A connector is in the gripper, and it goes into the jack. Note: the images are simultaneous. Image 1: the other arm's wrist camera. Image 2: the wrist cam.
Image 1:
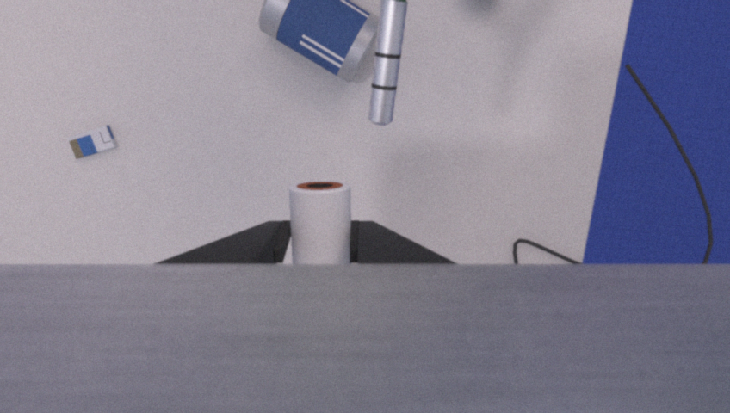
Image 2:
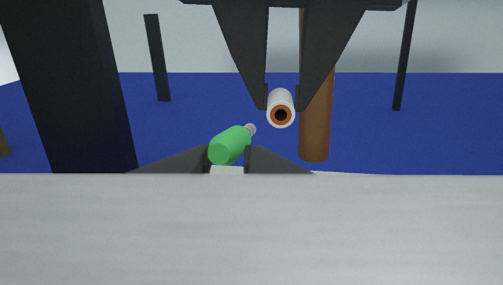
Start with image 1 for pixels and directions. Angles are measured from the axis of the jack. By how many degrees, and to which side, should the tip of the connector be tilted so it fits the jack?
6° to the right
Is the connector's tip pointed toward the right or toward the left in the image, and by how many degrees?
Toward the left, 6°
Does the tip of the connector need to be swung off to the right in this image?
Yes.
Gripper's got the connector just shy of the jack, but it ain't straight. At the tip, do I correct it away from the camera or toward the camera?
Toward
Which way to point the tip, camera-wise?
Toward the camera.
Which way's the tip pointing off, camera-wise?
Away from the camera.
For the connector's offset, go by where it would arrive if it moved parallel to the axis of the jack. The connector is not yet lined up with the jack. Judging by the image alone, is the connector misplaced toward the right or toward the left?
Toward the right
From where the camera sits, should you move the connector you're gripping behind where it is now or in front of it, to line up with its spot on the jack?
In front
